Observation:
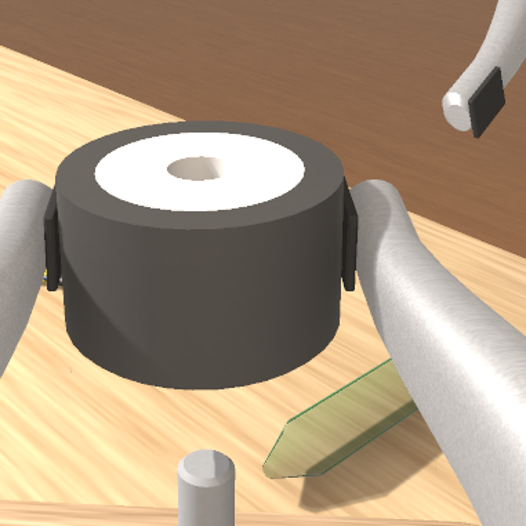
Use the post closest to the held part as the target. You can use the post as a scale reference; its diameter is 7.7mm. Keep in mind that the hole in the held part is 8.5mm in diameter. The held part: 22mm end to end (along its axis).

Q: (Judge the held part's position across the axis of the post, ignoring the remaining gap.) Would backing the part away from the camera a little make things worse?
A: Yes
